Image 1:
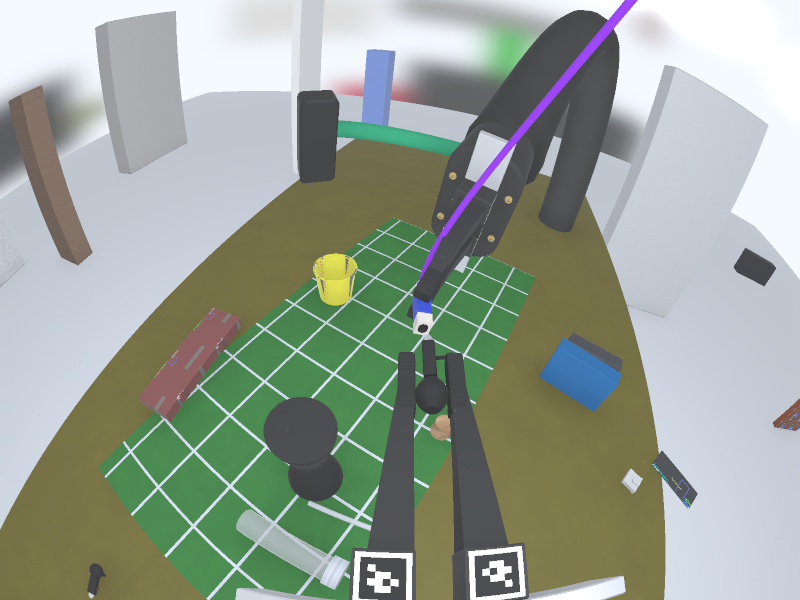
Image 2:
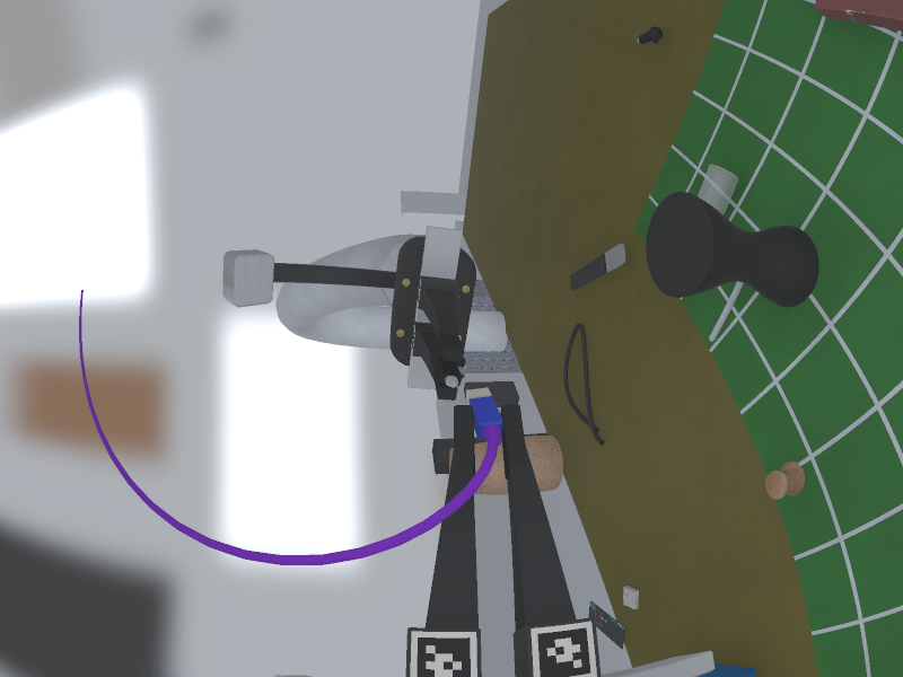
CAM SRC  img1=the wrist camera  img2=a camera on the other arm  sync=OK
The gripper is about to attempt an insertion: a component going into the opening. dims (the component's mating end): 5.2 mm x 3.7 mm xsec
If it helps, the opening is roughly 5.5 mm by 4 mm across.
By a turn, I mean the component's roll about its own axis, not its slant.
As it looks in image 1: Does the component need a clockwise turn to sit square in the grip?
yes
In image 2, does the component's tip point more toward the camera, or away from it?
toward
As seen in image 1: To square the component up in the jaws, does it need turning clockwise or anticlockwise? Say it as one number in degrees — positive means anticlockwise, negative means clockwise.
-9
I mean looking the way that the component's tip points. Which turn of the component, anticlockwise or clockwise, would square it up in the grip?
clockwise
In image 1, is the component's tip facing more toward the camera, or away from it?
away
